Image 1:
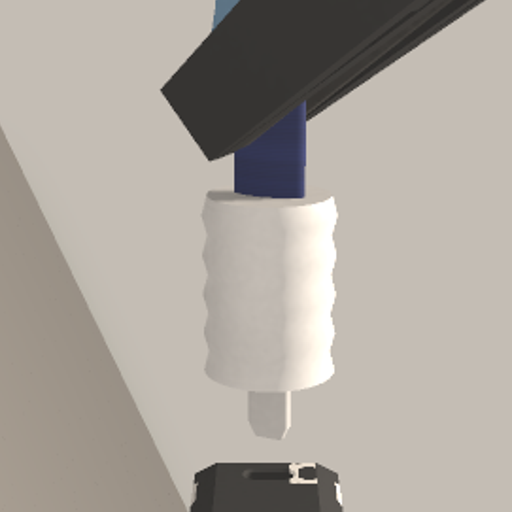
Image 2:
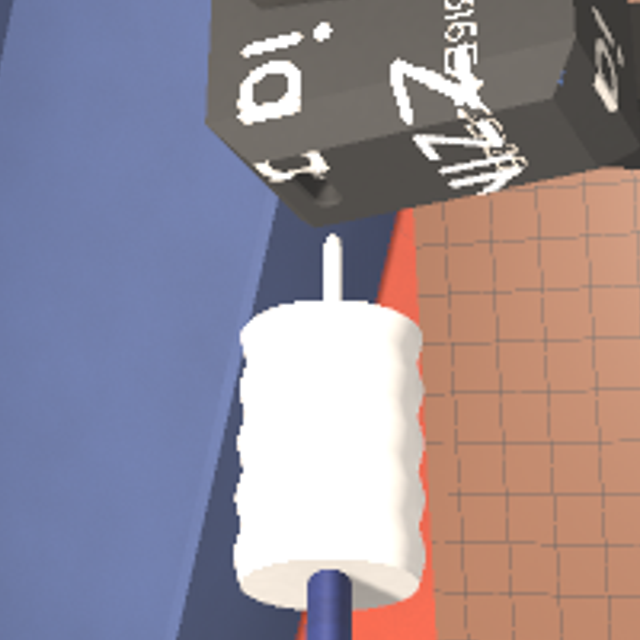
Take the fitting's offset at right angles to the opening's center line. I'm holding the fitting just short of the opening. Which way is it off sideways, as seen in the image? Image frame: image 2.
Right.
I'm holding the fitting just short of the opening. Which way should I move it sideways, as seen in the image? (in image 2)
Left.
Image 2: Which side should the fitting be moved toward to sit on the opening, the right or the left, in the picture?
left
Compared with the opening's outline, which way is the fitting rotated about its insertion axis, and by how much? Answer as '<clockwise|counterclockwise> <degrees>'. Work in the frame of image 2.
clockwise 25
